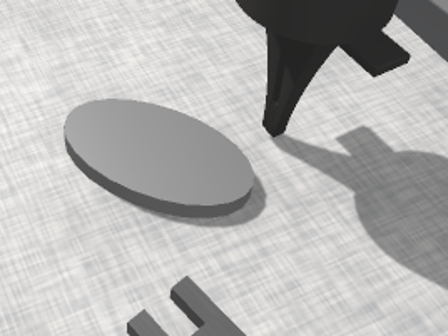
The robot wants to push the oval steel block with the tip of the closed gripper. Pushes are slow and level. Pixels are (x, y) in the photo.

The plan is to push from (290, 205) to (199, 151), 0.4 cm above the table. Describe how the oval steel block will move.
It slides, and turns counterclockwise by about 15° (seen from above).
